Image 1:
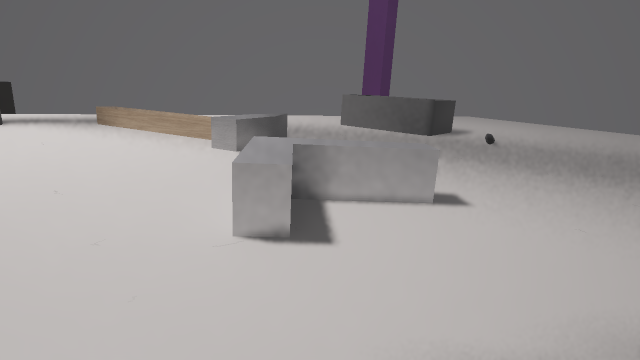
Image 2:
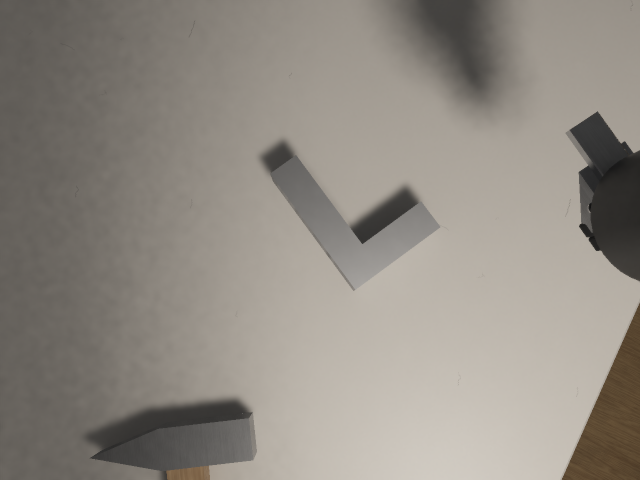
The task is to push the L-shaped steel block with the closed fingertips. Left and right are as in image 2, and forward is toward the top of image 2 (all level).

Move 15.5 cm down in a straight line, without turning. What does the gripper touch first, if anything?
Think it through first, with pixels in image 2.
Path of the gripper's tip: [593, 234] to [509, 257]
Height above the table: 17.7 cm to 2.2 cm
Nothing is in the way.
Answer: Nothing
